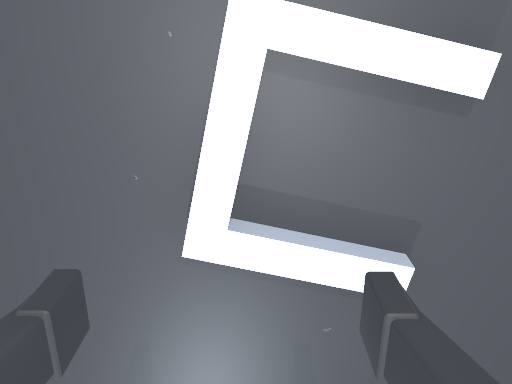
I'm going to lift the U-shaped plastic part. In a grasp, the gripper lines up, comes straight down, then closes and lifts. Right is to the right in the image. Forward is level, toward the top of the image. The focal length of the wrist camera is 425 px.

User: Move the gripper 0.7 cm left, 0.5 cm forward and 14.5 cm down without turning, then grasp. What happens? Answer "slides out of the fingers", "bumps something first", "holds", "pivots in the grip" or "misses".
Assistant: holds

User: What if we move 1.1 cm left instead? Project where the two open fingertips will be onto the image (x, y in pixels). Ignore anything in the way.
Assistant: (51, 299) and (326, 302)

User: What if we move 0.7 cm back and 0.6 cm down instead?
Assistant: (96, 306) and (355, 308)

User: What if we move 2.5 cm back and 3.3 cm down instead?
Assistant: (126, 303) and (337, 305)

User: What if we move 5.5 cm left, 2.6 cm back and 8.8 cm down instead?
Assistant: (51, 244) and (213, 245)

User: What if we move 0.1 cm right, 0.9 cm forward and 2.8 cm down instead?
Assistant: (113, 234) and (348, 236)

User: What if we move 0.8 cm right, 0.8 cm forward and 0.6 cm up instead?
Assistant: (102, 288) and (396, 290)
